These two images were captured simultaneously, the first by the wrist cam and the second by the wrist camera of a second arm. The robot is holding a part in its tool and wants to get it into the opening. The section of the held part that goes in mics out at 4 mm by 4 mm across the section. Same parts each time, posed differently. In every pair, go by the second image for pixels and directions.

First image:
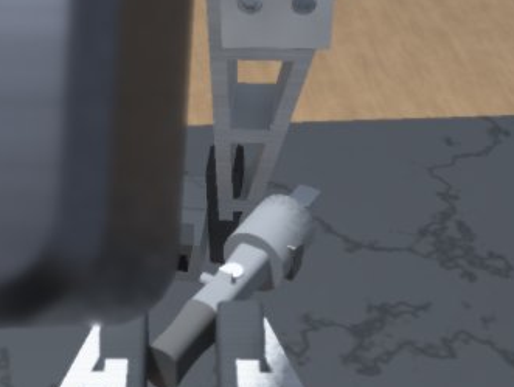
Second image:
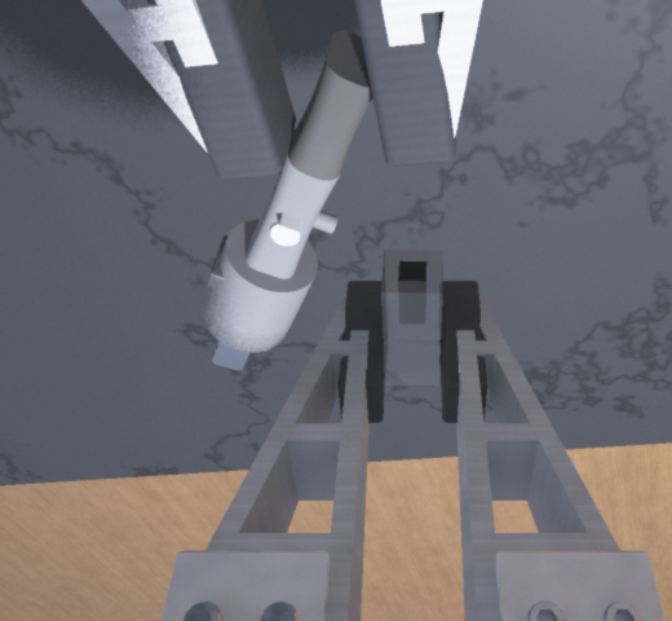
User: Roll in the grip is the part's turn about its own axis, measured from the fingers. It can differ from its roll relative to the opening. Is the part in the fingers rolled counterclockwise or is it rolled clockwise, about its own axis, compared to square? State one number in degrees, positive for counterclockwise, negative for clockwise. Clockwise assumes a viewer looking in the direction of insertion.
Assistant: 0

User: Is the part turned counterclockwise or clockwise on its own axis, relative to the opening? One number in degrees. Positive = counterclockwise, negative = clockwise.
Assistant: -1

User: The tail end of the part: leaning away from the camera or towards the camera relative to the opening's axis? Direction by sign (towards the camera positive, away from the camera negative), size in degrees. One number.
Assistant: 5

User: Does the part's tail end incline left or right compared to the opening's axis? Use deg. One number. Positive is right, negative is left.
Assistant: 24

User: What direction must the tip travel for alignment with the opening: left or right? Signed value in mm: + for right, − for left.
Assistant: 27.5

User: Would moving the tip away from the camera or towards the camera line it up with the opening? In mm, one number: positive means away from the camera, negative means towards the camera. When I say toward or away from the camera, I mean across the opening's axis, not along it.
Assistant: 13.1
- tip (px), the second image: [227, 359]
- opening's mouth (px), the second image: [412, 270]
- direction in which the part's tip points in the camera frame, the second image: [-0.41, 0.62, 0.67]

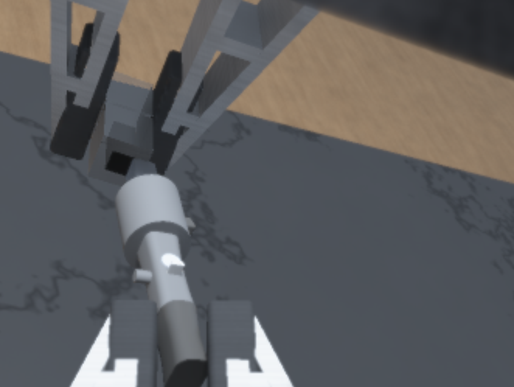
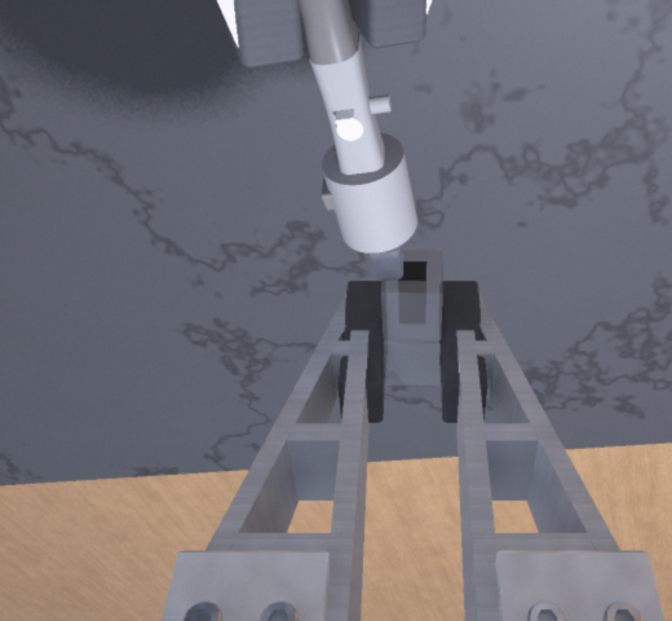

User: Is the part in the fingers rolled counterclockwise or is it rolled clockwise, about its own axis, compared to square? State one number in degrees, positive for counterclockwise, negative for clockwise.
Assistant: -21

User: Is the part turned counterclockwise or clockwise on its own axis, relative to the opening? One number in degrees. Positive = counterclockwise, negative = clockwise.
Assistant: 2

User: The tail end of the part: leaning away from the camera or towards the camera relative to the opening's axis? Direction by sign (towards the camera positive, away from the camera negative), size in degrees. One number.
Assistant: -1

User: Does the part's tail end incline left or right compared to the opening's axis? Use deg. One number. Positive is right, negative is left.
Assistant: -9

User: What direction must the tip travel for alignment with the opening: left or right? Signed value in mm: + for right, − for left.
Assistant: 3.2

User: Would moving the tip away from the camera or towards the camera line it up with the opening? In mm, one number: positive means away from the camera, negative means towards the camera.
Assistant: 0.9
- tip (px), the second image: [391, 273]
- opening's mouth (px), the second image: [412, 270]
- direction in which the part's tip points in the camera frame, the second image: [0.16, 0.68, 0.72]

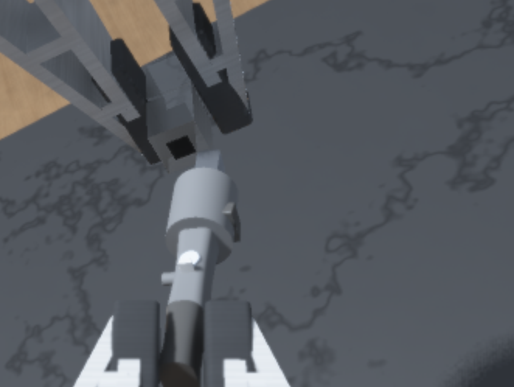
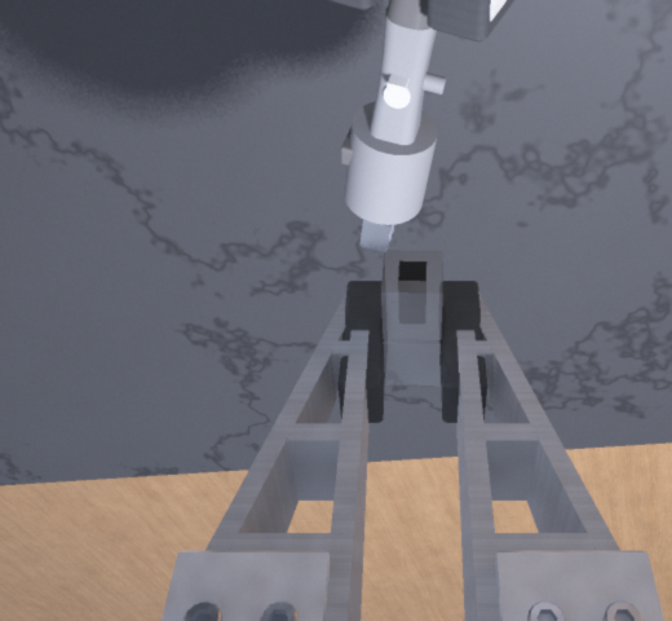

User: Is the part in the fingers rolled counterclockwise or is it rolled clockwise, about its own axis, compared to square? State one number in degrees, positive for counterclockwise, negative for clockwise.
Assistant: 14

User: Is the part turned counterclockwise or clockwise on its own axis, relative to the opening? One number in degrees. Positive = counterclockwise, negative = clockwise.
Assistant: -10

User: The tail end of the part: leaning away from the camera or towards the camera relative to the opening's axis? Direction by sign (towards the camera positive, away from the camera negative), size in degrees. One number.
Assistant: 3

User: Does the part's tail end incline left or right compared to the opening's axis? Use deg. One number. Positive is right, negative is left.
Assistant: 9

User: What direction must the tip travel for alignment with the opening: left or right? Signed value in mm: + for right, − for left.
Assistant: 5.4

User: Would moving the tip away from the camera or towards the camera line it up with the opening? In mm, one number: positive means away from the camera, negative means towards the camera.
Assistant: -0.8
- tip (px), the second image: [375, 245]
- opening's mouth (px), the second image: [412, 270]
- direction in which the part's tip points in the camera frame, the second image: [-0.15, 0.65, 0.75]

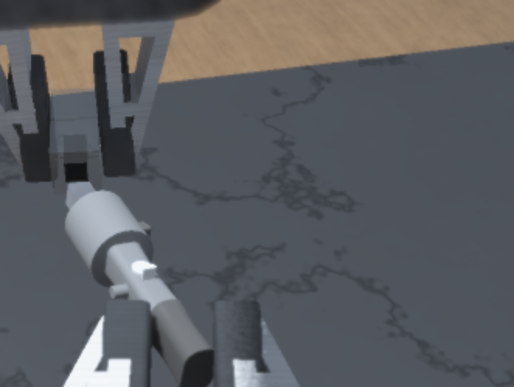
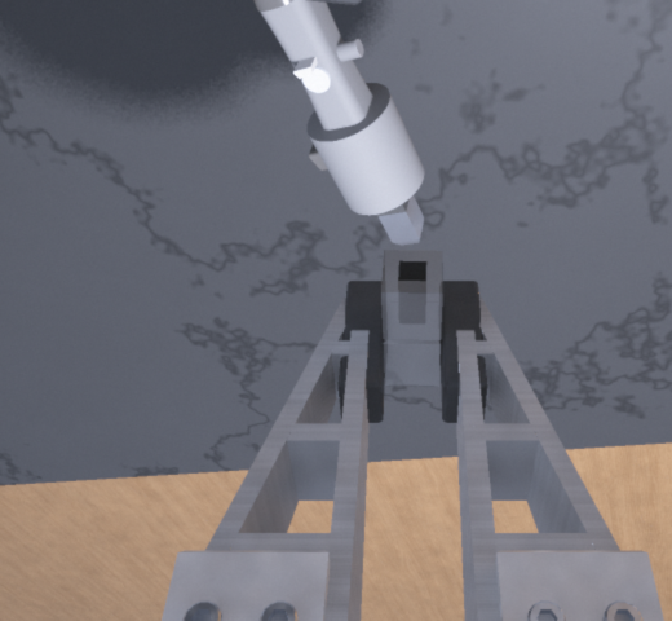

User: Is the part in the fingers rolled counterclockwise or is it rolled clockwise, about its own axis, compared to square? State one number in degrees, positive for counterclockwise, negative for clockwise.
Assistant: -9

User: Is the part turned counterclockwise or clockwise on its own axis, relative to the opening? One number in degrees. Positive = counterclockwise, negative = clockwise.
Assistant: -9

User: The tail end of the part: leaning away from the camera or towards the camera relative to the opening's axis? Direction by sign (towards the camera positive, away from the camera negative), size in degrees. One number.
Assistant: -1

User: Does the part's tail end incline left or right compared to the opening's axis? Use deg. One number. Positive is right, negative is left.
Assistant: -21

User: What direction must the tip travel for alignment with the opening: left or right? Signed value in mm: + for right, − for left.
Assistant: 0.1

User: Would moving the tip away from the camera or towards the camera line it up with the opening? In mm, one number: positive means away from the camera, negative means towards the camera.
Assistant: 3.4
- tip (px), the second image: [411, 237]
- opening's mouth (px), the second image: [412, 270]
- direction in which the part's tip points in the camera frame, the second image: [0.36, 0.65, 0.67]
